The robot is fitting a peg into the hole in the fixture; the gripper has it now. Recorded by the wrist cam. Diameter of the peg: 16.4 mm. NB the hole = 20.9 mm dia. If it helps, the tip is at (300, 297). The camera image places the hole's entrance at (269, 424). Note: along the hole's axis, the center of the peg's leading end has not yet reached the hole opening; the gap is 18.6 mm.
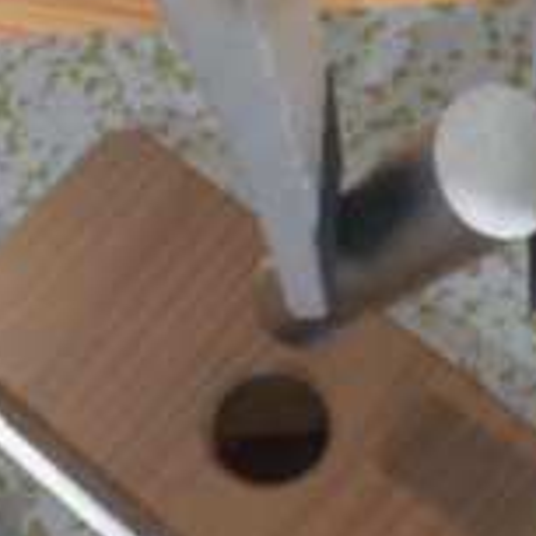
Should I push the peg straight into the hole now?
Not yet. Tilt the peg's top 21° left and 23° farther from the camera, pivoting on its tip. Shift the peg 9.9 mm left and 11.0 mm closer to the camera. Then guide it straight in.
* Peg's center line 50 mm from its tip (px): (441, 202)
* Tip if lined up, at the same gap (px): (254, 373)
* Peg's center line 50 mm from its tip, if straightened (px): (257, 76)
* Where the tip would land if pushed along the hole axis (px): (311, 354)
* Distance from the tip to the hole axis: 14.8 mm
